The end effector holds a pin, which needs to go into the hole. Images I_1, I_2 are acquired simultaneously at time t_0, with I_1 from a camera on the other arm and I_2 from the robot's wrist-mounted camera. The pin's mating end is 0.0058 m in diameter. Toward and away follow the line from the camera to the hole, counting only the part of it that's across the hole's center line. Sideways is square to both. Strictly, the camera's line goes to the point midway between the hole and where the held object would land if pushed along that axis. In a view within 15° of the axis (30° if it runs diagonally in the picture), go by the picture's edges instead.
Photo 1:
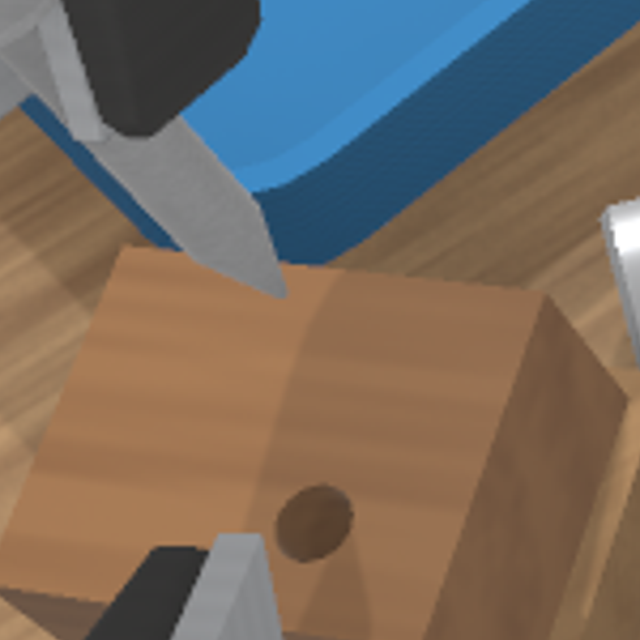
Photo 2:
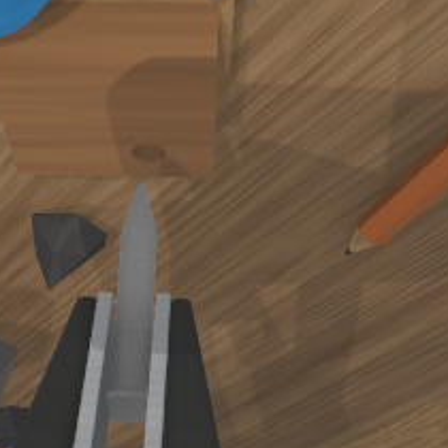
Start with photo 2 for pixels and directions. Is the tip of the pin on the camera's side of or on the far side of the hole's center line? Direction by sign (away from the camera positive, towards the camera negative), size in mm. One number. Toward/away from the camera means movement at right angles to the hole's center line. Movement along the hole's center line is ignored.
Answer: -11.6

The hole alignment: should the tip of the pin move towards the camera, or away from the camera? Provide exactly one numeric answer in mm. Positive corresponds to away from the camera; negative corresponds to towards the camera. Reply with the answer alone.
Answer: 11.6
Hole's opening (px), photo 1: (313, 523)
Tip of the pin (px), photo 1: (282, 294)
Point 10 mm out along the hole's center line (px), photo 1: (248, 461)
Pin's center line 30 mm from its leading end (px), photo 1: (57, 48)
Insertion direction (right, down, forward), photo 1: [0.25, 0.42, 0.87]
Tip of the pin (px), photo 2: (142, 183)
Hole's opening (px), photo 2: (148, 153)
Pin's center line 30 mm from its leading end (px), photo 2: (132, 353)
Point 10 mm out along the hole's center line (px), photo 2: (146, 201)
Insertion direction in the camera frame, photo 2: [0.04, -0.91, 0.40]
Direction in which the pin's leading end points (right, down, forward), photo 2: [0.05, -0.91, 0.41]
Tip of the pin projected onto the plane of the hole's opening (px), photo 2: (145, 116)
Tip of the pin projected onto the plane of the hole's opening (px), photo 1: (365, 382)

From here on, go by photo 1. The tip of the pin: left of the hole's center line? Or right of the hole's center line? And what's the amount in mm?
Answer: Right, 9.9 mm

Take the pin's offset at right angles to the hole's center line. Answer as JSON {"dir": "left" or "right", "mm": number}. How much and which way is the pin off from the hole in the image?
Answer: {"dir": "right", "mm": 9.9}
